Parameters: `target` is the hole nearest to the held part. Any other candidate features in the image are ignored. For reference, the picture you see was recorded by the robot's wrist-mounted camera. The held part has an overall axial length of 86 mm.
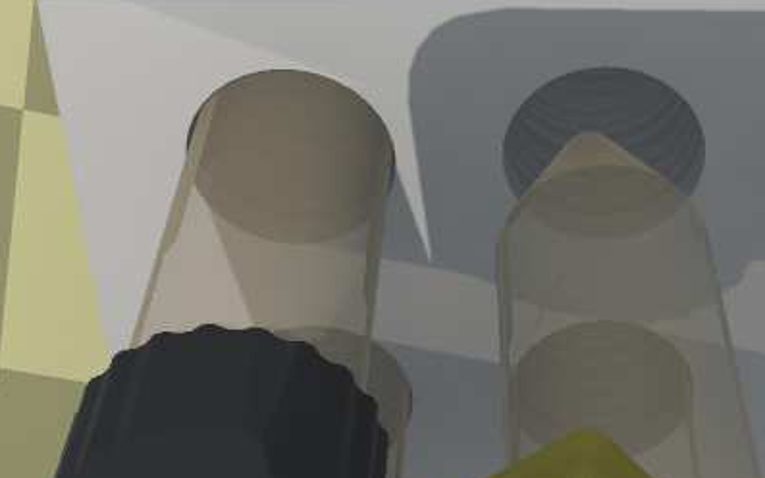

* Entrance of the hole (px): (604, 156)
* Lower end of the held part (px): (588, 152)
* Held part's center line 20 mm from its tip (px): (607, 288)
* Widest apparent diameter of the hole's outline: 203 px
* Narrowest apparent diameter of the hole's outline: 171 px
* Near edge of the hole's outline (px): (598, 67)
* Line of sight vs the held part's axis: 32.4 degrees
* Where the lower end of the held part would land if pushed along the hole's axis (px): (588, 144)

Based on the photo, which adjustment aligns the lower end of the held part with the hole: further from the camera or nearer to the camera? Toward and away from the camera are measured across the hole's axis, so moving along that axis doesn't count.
Further

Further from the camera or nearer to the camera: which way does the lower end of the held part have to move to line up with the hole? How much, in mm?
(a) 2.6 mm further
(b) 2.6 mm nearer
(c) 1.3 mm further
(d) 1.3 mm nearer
c

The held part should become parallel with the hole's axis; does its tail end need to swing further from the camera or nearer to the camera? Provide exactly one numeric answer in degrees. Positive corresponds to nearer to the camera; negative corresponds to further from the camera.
+0.5

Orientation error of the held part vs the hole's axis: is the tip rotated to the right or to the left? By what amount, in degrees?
2.2 degrees left

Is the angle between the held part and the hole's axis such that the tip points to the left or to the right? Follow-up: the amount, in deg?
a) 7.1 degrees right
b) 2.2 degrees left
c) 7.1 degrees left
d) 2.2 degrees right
b
